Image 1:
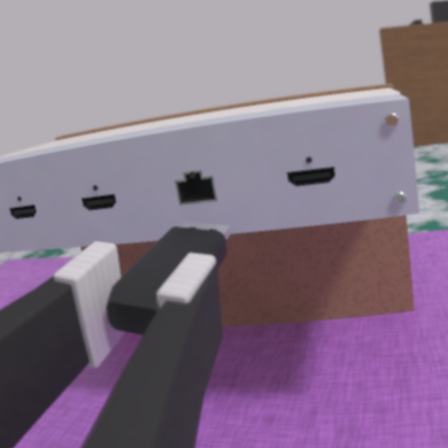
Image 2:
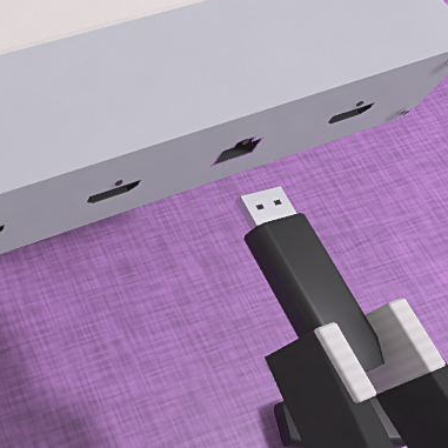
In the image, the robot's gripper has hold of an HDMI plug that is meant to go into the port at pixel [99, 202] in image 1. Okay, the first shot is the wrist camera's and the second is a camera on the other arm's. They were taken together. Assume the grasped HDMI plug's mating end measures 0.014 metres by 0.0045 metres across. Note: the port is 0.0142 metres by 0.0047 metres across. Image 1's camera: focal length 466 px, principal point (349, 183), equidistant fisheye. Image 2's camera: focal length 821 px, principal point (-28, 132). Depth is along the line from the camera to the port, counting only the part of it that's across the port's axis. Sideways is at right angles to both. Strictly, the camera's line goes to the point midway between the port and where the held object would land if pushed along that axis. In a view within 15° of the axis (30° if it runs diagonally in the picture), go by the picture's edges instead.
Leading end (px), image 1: (207, 230)
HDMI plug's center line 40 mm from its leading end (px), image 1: (152, 298)
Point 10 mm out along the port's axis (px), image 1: (83, 211)
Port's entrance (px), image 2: (113, 192)
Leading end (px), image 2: (255, 194)
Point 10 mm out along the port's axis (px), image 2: (132, 228)
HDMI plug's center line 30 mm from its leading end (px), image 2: (316, 299)
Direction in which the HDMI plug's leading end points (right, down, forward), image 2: [-0.35, -0.83, 0.43]
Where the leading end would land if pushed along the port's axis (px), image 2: (237, 166)
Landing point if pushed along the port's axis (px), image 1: (216, 221)
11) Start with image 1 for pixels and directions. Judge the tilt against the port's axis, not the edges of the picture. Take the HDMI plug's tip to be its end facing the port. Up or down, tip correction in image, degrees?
Down 2.0°
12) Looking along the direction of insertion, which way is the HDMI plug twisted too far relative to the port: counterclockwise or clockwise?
clockwise
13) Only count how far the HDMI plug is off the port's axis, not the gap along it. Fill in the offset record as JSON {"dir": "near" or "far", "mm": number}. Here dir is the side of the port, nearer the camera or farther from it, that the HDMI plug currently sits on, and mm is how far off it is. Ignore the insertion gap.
{"dir": "near", "mm": 33}
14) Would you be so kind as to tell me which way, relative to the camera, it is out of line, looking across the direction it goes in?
Toward the camera
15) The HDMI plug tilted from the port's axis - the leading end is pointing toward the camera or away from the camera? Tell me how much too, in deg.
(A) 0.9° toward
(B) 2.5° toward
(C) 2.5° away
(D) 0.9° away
B
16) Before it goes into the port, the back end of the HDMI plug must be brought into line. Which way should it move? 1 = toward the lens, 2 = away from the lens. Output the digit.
1
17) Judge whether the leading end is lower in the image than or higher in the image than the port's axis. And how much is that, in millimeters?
Lower, 27 mm
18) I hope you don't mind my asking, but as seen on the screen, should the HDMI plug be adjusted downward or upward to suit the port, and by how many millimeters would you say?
Upward, 27 mm
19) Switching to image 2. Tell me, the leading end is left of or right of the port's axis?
Right
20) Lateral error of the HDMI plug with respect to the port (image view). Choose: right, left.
Right
